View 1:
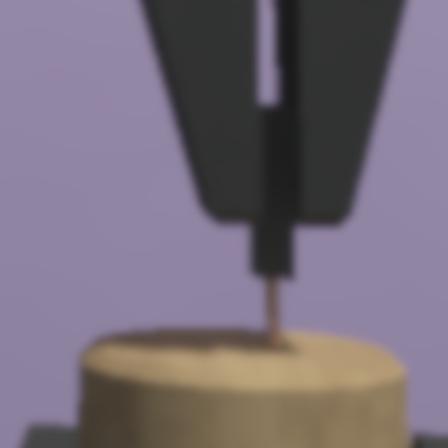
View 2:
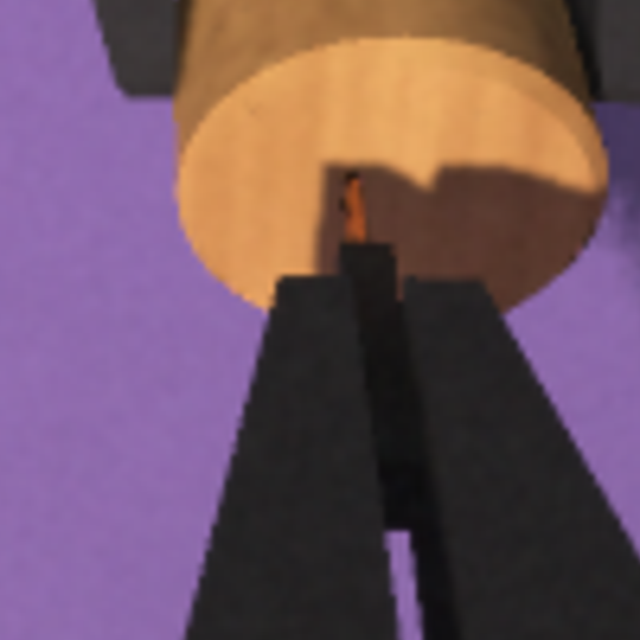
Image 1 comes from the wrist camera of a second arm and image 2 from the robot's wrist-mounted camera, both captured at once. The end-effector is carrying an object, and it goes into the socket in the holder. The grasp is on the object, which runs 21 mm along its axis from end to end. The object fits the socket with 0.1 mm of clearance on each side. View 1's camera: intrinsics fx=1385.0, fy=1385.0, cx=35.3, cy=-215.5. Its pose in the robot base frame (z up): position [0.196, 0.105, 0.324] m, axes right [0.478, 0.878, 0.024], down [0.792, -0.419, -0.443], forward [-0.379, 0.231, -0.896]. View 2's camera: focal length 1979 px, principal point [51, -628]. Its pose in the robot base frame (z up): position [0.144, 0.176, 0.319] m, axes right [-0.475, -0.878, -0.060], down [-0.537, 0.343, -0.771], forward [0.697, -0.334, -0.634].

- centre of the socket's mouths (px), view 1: [273, 349]
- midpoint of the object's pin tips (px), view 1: [273, 343]
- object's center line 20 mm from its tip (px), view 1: [268, 118]
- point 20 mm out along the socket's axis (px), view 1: [268, 123]
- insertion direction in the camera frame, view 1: [-0.02, 0.97, -0.25]
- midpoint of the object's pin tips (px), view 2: [353, 198]
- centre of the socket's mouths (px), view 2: [352, 191]
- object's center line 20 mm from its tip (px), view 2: [388, 478]
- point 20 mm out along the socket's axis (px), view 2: [388, 470]
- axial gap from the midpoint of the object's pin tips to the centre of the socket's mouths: 0.5 mm
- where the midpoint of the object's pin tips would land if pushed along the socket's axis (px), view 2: [352, 191]
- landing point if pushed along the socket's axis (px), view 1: [273, 349]
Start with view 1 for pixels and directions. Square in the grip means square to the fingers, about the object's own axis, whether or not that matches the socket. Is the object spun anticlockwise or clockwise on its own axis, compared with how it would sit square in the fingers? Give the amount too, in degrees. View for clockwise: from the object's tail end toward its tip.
Can't tell exactly from this view: somewhere between 20 degrees clockwise and 20 degrees anticlockwise. I'd look again from closer, or from another side.
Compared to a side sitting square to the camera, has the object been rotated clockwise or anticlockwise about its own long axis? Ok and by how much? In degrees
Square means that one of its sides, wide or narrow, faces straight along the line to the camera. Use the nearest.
Hard to tell from this view: probably between 19 degrees clockwise and 34 degrees anticlockwise. I'd look again from closer, or from another side.
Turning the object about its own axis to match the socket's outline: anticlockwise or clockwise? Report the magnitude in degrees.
Hard to tell from this view: probably between 19 degrees clockwise and 22 degrees anticlockwise. A closer look or another angle would help.
